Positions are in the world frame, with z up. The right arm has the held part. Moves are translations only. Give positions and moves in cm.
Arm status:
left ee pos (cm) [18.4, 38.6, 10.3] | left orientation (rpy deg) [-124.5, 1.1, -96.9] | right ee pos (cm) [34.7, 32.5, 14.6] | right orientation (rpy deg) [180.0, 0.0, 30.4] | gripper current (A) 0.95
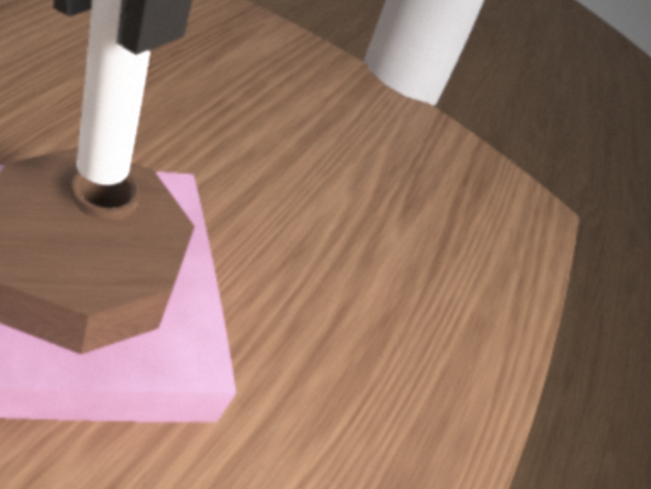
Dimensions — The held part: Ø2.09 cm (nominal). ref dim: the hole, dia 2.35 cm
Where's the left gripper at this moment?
[18.4, 38.6, 10.3]

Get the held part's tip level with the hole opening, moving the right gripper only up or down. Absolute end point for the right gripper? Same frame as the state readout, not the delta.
[34.7, 32.5, 12.8]

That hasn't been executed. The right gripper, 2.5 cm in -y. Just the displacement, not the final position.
[0.0, -2.5, 0.0]
